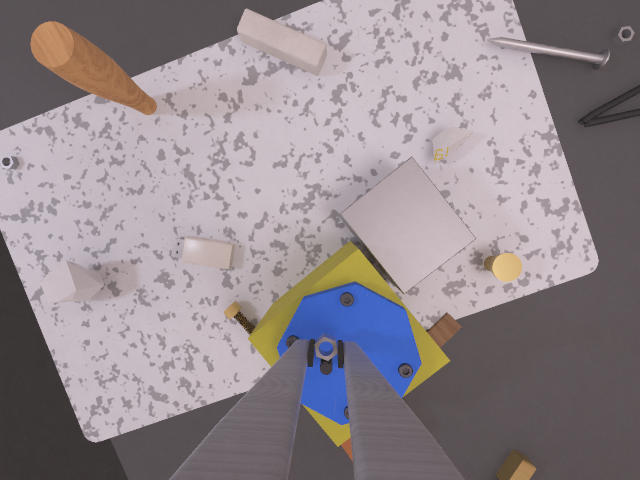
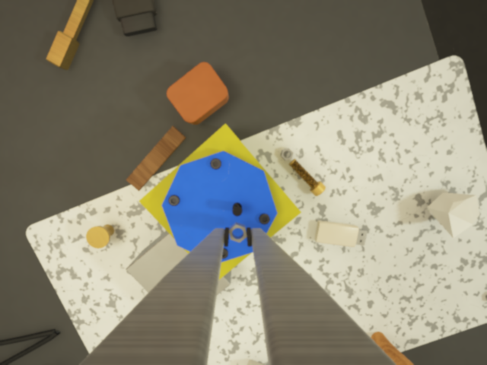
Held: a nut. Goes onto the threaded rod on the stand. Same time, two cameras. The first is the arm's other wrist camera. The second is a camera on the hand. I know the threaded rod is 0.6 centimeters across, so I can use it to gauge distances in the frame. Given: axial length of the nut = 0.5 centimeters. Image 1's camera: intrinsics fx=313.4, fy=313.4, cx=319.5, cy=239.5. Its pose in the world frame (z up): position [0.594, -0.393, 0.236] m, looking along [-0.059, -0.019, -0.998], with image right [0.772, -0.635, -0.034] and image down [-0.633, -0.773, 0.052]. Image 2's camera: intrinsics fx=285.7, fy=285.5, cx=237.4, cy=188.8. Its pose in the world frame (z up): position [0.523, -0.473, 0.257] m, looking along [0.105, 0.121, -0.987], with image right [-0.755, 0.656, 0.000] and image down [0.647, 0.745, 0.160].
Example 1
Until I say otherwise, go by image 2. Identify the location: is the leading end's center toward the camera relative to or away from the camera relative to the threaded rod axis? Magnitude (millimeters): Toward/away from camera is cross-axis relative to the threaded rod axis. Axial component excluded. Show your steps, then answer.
Image 2: leading end at [237, 230], threaded rod at [237, 211]
Image 1: leading end at [326, 344], threaded rod at [326, 369]
Let g be the gap along the axis, d the offset away from image 2's camera, and s the offset to the right in image 2
s ≈ 0.4 mm
In image 2 it looks 11.4 mm out along the axis: 0.24 g + 0.97 d = 11.4
In image 1 it looks -10.5 mm out along the axis: 0.43 g - 0.9 d = -10.5
Solving: g = 0.1 mm, d = 11.7 mm
Answer: away, 11.7 mm

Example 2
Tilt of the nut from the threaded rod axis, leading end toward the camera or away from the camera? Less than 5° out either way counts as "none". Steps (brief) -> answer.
Leading end at [237, 230]
10 mm back along its center line: [237, 236]
If it were straight, that would be at [237, 236]
The difference has a component of 0.0 px away from the camera
At about 1.73 px/mm, that's 0.0 / 1.73 = 0.0 mm
Its back end leans asin(0.0 / 10) = 0° that way
Answer: none
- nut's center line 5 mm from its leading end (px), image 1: [326, 348]
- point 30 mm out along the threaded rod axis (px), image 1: [325, 407]
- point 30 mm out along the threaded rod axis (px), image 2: [237, 226]
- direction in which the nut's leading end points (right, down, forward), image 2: [0.00, -0.16, 0.99]
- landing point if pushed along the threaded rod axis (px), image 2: [237, 230]
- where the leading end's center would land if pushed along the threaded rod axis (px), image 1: [326, 344]
